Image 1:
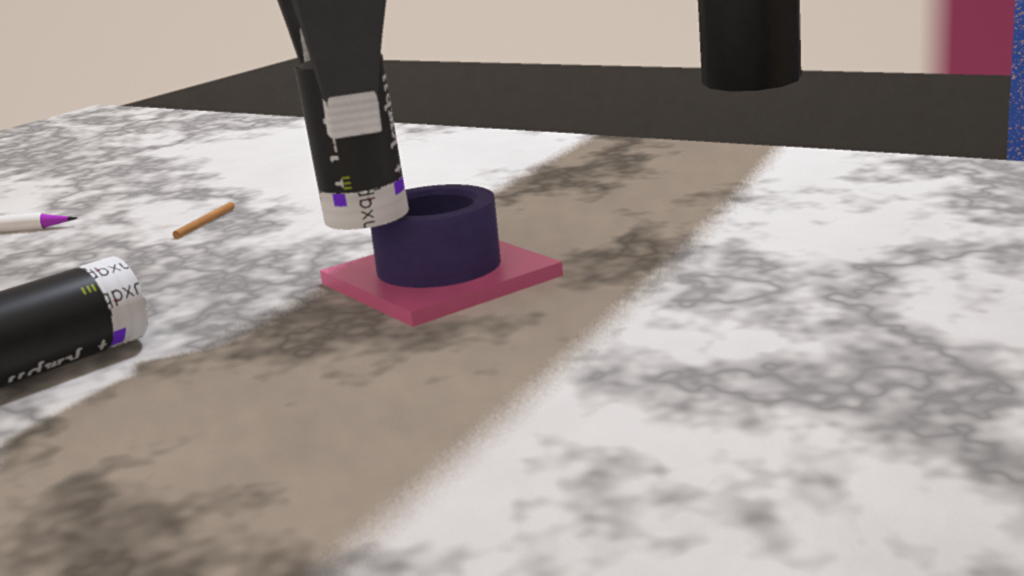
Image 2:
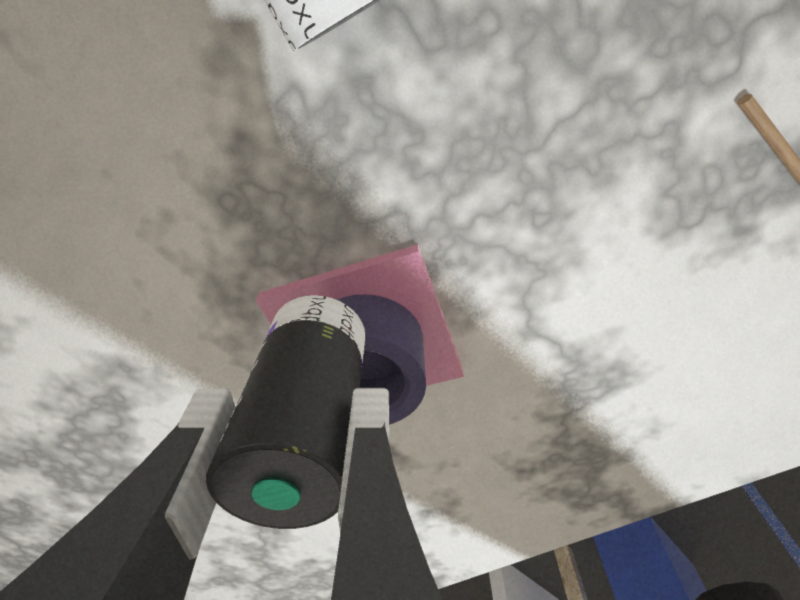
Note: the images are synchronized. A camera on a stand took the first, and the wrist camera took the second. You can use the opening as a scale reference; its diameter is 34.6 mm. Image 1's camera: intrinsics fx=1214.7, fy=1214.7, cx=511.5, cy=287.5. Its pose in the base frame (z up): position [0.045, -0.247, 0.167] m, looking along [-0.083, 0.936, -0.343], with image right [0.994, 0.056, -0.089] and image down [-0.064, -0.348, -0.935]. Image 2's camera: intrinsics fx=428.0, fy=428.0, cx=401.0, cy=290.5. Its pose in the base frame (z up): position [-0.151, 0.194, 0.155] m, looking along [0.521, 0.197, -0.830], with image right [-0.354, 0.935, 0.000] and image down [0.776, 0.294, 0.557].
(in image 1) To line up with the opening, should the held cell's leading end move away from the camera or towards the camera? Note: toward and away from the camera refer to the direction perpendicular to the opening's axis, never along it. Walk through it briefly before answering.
Image 1: tip at (366, 216), opening at (431, 201)
Image 2: tip at (319, 333), opening at (361, 386)
Let g be the gap along the axis, d the offset away from image 1's camera, and s the offset to the right in image 1
s ≈ -26.1 mm
In image 1 it looks -2.9 mm out along the axis: 0.96 g + 0.27 d + 0.01 s = -2.9
In image 2 it looks -17.1 mm across the axis (right is positive): 1.0 d - 0.06 s = -17.1
Solving: g = 2.5 mm, d = -18.7 mm
Answer: Away
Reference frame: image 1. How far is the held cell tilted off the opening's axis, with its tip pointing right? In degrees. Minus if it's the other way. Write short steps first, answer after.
Tip at (366, 216)
30 mm back along its center line: (353, 141)
If it were straight, that would be at (356, 140)
The difference has a component of 3.2 px left
At about 2.65 px/mm, that's 3.2 / 2.65 = 1.2 mm
Its rear end leans asin(1.2 / 30) = 2° that way, so its tip points right
Answer: 2
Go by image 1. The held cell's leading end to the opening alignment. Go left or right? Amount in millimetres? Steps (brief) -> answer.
Tip at (366, 216), opening at (431, 201)
Gap along the axis ≈ 2.4 mm
Pushed straight in, it lands at (367, 222)
Its miss has a component of 66.0 px left
Scale that way ≈ 2.53 px/mm
Offset = 66.0 / 2.53 = 26.1 mm
Answer: Right, 26.1 mm
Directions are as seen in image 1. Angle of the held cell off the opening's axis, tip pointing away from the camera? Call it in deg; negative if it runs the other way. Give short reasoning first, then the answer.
If it were straight, the held cell would be seen about 74° from end-on
It's seen about 74° from end-on
Its rear end leans 74 - 74 = 0°
Answer: 0
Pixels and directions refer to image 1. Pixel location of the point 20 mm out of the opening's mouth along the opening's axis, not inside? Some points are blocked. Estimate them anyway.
(425, 153)
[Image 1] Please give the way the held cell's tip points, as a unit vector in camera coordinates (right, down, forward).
[0.13, 0.93, 0.35]
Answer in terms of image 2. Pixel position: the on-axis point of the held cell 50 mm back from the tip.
(287, 451)
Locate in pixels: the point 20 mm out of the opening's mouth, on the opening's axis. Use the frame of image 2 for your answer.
(357, 427)
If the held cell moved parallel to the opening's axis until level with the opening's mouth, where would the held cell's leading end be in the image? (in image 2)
(320, 329)
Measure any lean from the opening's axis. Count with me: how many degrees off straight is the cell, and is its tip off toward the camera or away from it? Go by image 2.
2 degrees, away from the camera.
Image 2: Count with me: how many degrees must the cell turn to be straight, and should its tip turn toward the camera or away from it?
2 degrees, toward the camera.
